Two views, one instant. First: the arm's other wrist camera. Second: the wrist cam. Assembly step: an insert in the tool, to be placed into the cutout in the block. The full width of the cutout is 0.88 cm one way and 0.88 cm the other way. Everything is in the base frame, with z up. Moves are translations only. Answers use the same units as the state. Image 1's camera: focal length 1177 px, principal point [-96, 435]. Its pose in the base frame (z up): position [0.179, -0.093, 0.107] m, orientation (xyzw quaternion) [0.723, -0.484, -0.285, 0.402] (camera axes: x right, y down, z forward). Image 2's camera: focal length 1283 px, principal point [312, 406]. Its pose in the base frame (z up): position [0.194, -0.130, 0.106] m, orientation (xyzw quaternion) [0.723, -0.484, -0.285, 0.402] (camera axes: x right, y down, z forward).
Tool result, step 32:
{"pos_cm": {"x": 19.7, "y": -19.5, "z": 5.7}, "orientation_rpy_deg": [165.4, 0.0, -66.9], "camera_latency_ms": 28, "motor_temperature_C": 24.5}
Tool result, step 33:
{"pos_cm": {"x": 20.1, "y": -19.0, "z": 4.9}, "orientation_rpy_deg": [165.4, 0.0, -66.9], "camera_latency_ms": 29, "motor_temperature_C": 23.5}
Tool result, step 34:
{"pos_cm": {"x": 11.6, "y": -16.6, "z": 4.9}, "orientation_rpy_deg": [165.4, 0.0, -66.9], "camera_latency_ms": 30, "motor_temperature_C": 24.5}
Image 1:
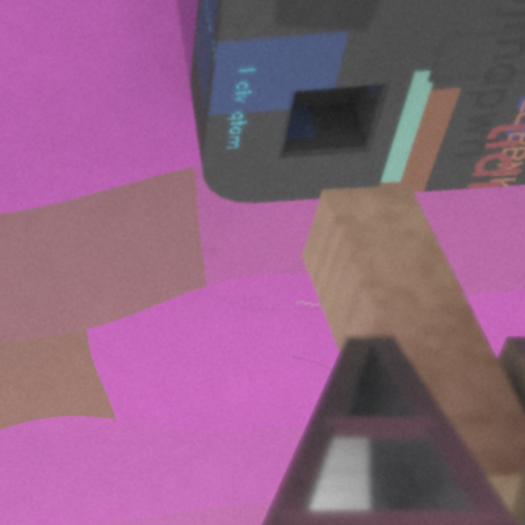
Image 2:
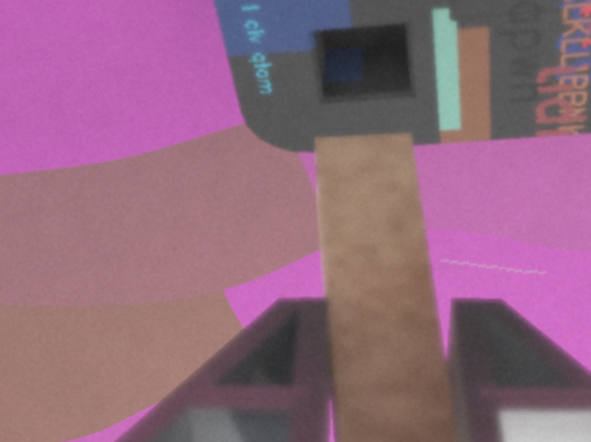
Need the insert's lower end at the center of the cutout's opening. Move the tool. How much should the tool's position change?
{"x": 0.0, "y": 0.0, "z": -1.4}
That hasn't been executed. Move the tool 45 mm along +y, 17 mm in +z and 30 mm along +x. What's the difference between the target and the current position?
{"x": 3.0, "y": 4.5, "z": 1.7}
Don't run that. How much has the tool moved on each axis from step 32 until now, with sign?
{"x": -8.1, "y": 2.9, "z": -0.8}
